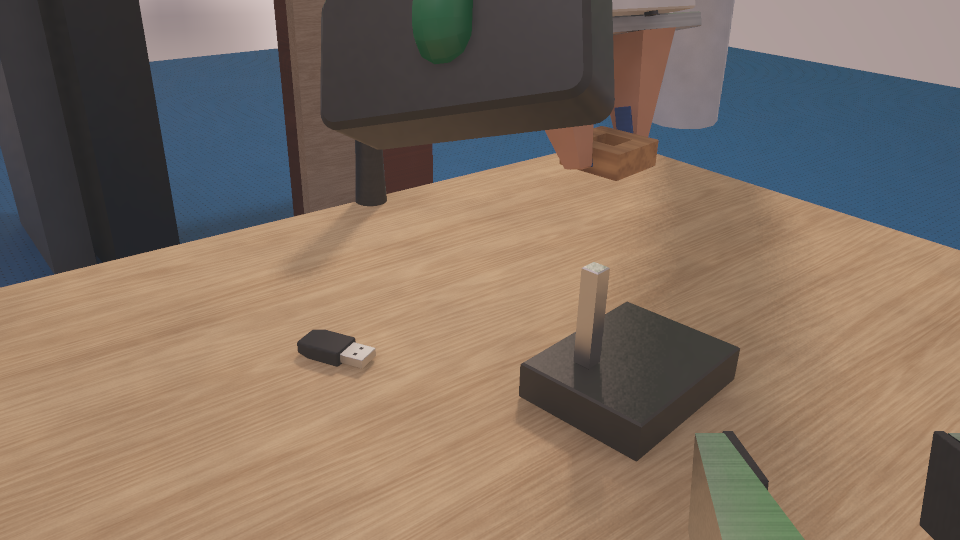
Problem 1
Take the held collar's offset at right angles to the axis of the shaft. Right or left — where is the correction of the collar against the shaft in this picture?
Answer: Left
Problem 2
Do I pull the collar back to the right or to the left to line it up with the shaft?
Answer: left
